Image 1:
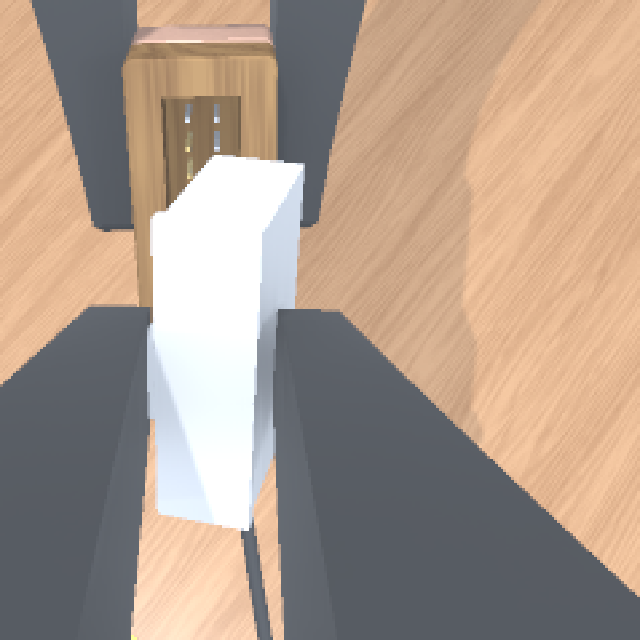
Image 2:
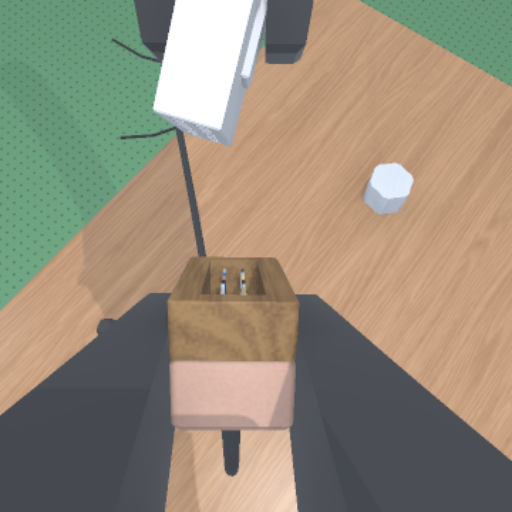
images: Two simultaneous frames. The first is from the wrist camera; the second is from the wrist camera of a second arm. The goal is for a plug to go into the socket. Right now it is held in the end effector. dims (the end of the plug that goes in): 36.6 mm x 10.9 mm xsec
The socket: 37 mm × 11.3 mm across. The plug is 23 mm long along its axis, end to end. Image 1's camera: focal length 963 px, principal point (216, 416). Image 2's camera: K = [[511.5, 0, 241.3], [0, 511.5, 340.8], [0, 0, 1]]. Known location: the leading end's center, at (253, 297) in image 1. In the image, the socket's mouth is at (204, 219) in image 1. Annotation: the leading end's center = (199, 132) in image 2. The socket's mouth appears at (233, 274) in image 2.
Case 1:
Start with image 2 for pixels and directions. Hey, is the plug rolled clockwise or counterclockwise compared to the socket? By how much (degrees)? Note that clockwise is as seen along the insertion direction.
2 degrees clockwise

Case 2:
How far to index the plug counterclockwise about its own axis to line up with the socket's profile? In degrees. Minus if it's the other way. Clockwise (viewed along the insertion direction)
+2

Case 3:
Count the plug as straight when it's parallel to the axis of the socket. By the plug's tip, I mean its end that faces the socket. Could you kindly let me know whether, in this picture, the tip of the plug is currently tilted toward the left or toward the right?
The tip is tilted toward the left.

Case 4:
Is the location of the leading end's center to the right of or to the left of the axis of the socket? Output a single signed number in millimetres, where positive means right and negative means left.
-6.8

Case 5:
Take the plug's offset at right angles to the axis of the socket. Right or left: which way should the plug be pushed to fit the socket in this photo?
It should be pushed to the right.
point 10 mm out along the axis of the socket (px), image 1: (203, 245)
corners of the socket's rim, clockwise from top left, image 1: (160, 97), (240, 95), (242, 326), (173, 328)
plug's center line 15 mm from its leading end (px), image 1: (223, 353)
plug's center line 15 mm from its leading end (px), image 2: (219, 46)
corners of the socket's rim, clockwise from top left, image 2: (210, 260), (257, 260), (266, 295), (200, 294)
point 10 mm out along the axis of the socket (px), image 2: (234, 225)
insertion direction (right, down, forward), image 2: [-0.01, 0.95, 0.31]
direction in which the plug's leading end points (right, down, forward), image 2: [-0.27, 0.92, 0.29]
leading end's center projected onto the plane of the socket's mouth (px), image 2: (200, 274)
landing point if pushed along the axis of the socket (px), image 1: (249, 218)
